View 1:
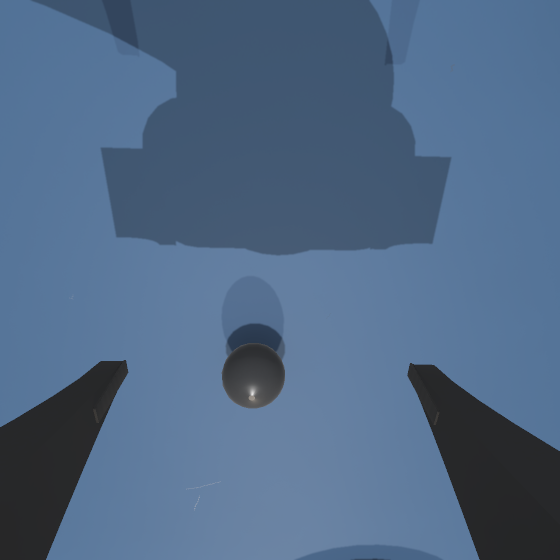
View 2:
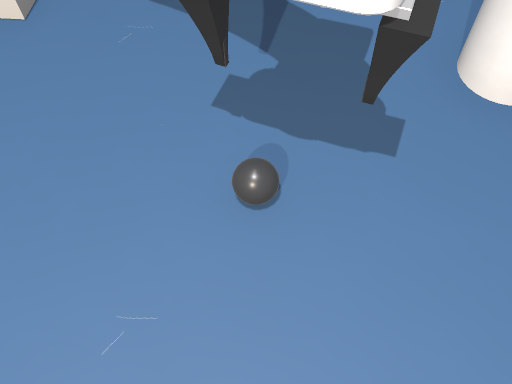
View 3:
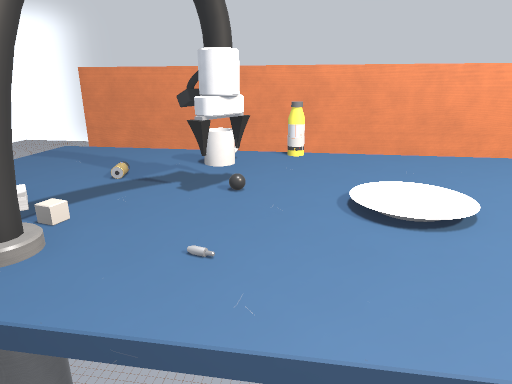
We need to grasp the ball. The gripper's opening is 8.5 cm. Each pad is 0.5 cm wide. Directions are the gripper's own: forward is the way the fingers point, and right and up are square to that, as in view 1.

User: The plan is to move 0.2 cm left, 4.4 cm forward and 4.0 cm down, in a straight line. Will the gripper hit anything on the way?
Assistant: No
